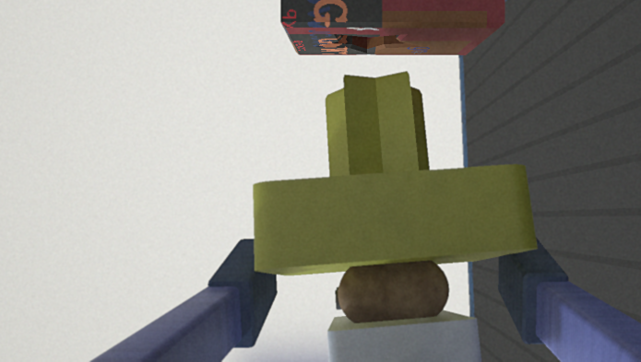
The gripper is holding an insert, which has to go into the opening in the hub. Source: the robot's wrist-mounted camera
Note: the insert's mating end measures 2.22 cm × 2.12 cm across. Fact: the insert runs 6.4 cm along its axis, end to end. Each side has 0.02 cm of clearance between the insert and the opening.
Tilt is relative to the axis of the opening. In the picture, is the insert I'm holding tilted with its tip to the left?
Yes

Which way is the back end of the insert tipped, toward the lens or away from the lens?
Toward the lens

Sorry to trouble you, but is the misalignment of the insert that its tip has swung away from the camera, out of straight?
Yes

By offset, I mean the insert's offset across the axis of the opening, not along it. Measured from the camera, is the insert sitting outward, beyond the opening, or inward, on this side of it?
Inward

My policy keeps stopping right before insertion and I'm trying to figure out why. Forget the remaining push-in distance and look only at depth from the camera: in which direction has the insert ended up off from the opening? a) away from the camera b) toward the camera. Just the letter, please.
b

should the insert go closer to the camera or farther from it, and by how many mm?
farther from the camera, 9 mm

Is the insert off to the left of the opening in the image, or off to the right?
It's off to the right.

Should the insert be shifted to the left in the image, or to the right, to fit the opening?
It should be shifted to the left.
